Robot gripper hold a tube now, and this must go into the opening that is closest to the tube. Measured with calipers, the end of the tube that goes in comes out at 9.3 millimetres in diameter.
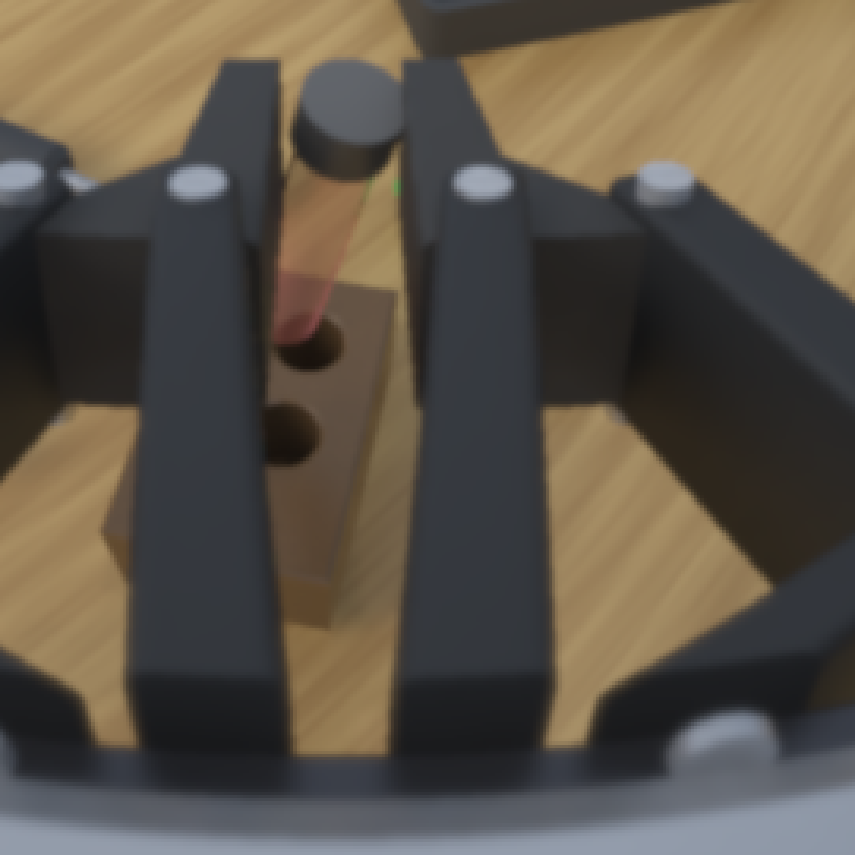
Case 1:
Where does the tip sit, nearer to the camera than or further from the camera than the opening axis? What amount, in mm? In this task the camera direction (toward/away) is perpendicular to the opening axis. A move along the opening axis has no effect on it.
3.1 mm further
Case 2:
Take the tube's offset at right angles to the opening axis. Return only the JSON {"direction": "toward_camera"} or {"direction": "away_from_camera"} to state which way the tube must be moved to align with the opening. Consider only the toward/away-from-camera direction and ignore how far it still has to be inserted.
{"direction": "toward_camera"}
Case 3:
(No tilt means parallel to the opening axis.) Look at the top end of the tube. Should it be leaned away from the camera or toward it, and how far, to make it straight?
Away from the camera, 4 degrees
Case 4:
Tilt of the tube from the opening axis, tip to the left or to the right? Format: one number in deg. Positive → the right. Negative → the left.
-12
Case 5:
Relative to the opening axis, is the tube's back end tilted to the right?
yes
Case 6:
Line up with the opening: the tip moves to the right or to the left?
left
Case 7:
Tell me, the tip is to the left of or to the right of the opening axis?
right
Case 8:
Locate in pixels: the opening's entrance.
(283, 433)
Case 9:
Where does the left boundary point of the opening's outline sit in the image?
(245, 435)
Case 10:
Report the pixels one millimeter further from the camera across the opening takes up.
5.9
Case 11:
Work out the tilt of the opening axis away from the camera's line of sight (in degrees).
27
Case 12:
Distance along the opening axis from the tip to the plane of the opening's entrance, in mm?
28.2 mm
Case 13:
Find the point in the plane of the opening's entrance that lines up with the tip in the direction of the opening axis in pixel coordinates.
(288, 414)
